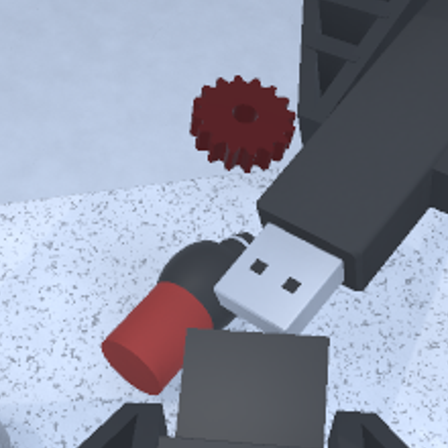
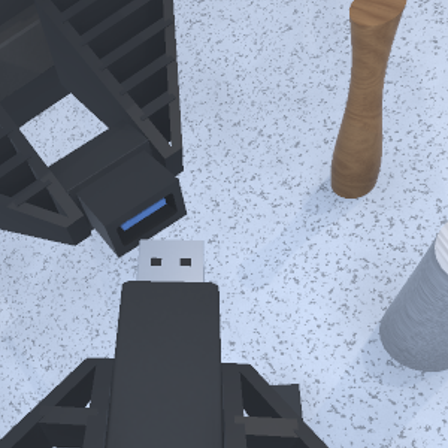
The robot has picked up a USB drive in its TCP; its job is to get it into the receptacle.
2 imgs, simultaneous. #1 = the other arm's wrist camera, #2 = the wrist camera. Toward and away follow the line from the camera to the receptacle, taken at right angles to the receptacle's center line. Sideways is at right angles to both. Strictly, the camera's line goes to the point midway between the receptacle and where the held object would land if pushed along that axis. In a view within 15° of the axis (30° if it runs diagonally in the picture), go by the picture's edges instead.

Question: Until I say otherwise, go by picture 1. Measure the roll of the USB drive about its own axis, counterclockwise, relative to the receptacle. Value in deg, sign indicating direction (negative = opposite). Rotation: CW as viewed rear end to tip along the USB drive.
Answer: -14
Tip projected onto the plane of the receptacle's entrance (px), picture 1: [247, 354]
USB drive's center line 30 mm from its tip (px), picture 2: [166, 388]
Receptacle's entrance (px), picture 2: [147, 220]
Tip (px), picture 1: [250, 317]

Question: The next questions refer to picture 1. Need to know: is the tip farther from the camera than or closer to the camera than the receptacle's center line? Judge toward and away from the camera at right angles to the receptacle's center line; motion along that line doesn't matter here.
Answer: Farther

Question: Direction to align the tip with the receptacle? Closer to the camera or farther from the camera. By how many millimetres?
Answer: Closer, 4.6 mm

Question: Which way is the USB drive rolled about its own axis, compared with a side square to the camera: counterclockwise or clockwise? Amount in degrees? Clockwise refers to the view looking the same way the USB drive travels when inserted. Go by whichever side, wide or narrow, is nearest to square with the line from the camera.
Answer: Clockwise, 26 degrees

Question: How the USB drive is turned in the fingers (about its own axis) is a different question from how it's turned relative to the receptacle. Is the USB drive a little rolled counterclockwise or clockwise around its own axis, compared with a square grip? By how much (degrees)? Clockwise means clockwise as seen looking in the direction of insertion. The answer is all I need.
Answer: 0 degrees
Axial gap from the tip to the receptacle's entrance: 5.0 mm
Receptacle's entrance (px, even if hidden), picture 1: [256, 343]

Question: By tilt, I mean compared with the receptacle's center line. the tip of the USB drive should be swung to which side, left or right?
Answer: right

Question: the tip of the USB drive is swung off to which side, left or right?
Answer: left
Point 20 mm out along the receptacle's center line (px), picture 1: [268, 195]
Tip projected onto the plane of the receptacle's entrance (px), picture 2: [158, 233]
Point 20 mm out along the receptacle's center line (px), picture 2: [207, 281]
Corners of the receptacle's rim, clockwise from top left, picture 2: [115, 228], [172, 192], [178, 212], [123, 247]
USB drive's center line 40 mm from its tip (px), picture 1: [431, 99]
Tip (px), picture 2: [171, 247]

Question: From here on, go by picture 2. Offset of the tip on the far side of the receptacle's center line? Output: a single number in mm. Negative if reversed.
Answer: 4.7

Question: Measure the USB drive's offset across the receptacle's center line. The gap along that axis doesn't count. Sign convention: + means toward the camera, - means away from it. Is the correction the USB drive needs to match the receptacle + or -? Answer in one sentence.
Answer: The correction is +.
